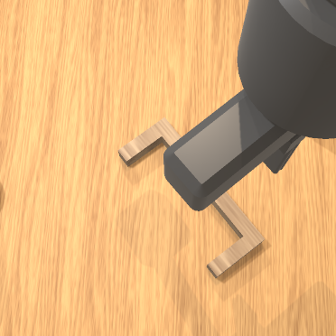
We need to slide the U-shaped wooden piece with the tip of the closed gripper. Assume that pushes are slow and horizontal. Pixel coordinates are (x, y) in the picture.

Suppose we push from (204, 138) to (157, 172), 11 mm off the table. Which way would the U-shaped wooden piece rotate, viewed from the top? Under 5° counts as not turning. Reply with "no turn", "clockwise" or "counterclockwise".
counterclockwise
